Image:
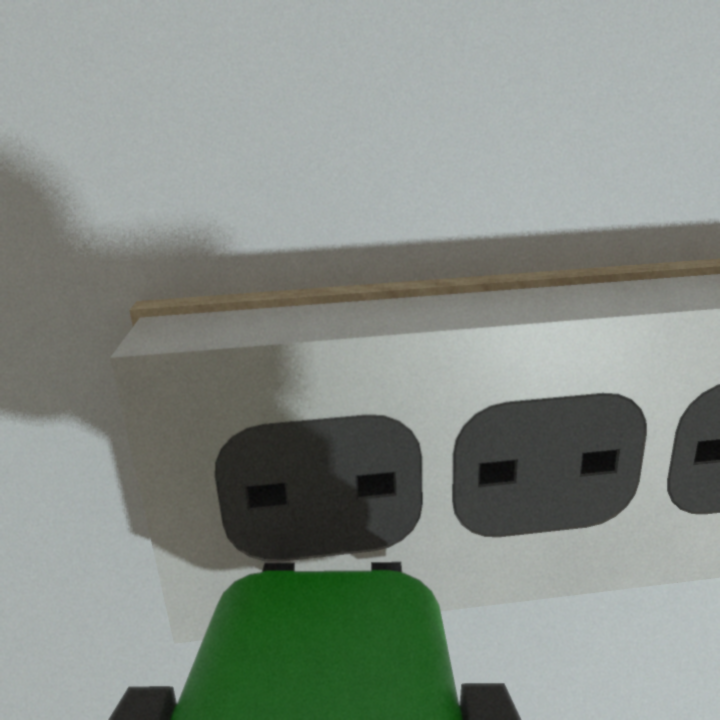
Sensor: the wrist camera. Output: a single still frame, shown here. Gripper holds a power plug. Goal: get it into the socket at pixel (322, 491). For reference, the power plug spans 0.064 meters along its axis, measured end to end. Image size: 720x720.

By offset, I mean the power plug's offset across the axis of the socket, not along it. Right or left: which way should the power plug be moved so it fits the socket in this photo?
left
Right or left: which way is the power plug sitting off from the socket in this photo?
right
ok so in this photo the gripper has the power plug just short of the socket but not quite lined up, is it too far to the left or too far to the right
too far to the right
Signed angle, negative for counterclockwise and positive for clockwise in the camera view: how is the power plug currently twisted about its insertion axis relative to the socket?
3°
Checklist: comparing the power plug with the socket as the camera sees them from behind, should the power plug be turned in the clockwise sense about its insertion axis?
No
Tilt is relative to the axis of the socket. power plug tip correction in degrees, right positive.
-6
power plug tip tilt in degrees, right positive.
6
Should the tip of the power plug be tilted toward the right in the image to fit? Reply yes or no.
no
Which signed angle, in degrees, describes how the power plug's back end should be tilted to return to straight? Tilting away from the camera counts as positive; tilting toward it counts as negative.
+11°
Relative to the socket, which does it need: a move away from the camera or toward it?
toward
